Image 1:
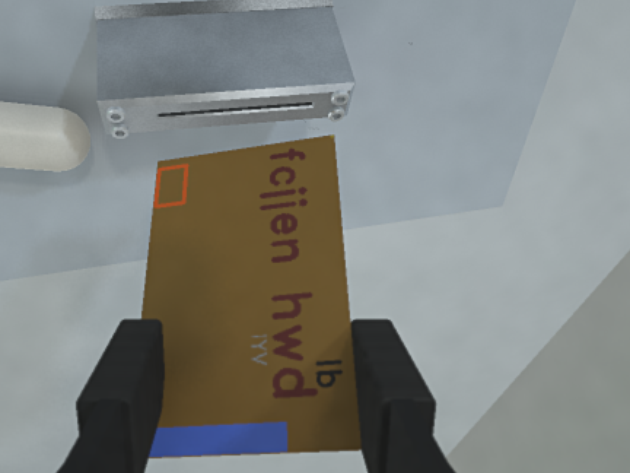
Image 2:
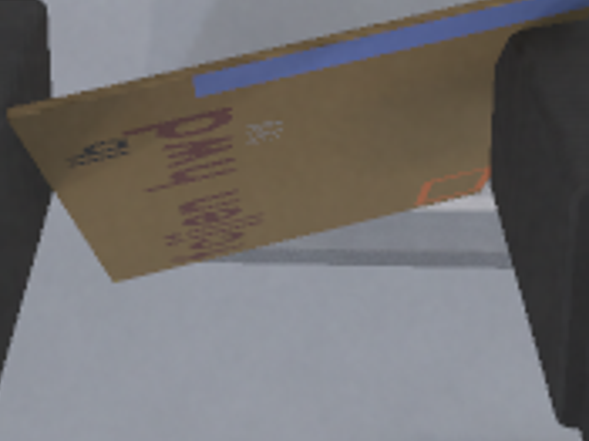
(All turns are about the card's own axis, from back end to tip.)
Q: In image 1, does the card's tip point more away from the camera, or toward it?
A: away

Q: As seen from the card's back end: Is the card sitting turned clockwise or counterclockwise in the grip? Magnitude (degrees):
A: counterclockwise, 13°

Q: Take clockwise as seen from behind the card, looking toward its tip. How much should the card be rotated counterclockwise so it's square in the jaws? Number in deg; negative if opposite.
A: -13
